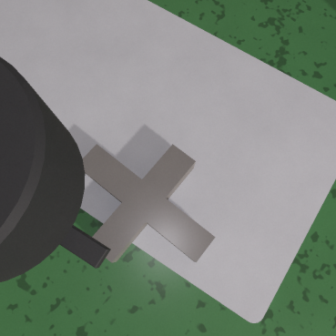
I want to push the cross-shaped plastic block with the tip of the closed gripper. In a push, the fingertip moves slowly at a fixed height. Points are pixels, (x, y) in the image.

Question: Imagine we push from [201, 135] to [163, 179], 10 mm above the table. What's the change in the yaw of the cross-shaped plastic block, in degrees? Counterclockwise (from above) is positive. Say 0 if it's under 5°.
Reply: 0
